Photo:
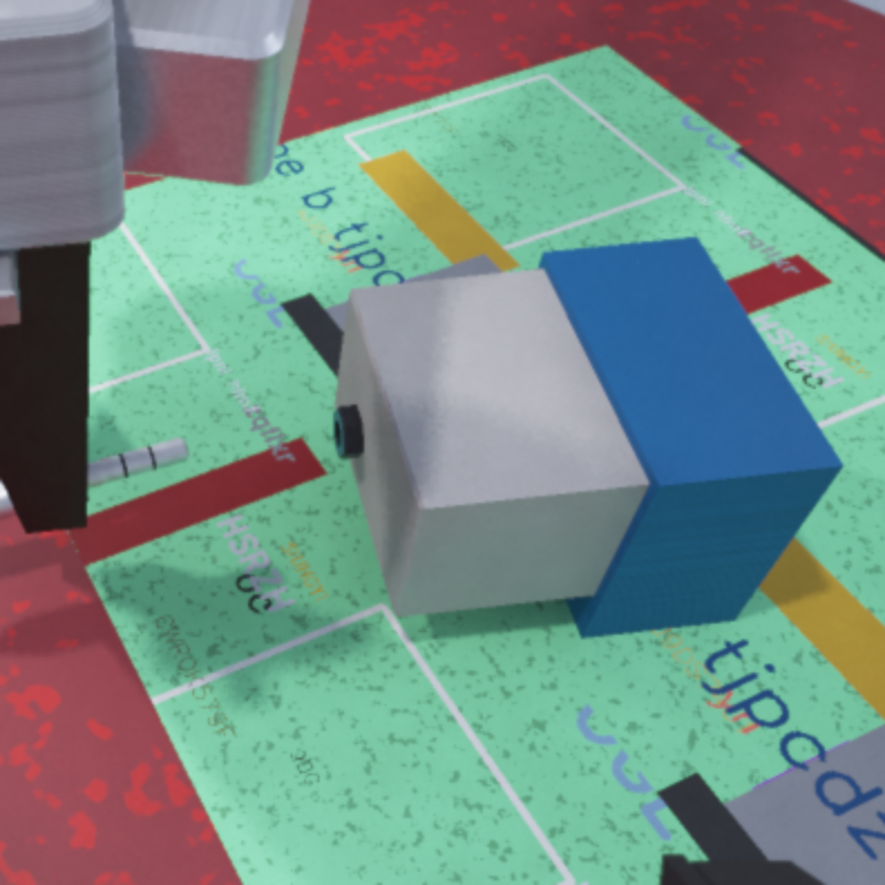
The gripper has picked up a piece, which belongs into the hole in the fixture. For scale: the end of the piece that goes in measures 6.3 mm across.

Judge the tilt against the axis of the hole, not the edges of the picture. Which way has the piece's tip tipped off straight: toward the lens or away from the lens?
Away from the lens, by 5°.
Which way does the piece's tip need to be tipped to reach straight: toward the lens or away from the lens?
Toward the lens, by 5°.
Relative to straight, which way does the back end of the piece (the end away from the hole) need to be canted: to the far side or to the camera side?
Far side
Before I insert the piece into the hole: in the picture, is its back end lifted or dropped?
Dropped
